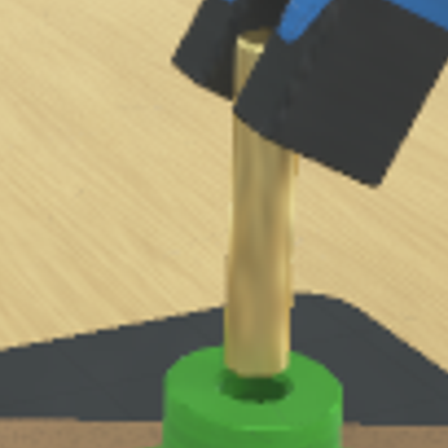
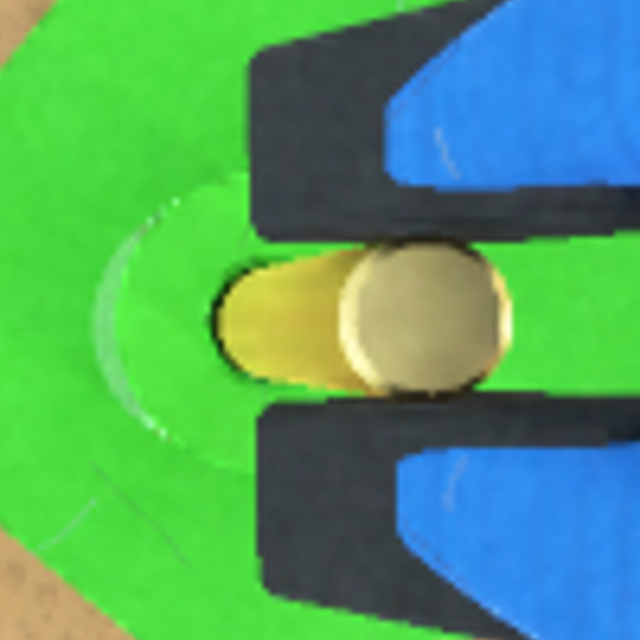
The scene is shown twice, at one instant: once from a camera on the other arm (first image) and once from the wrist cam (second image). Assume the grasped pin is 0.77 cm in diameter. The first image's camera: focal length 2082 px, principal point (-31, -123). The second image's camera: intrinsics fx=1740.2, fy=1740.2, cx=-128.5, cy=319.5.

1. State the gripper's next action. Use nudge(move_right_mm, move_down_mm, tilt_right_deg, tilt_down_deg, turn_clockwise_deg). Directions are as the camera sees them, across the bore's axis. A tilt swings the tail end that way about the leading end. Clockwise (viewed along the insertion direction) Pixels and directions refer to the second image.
nudge(-0.1, 0.0, 0, 0, 0)
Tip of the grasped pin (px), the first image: (255, 365)
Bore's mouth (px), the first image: (253, 383)
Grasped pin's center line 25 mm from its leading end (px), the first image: (264, 168)
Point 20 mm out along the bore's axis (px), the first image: (260, 228)
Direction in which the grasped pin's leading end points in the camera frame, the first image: [-0.01, 0.97, 0.24]
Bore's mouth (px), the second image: (268, 322)
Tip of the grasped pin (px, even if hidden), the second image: (275, 323)
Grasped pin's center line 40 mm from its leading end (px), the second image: (423, 318)
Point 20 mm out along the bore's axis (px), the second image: (324, 321)
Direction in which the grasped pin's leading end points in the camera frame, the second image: [0.06, 0.01, 1.00]
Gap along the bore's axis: 2.4 mm
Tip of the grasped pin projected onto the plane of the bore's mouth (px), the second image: (269, 323)
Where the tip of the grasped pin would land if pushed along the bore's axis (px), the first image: (254, 383)

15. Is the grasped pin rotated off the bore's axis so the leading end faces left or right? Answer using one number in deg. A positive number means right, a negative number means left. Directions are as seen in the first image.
0
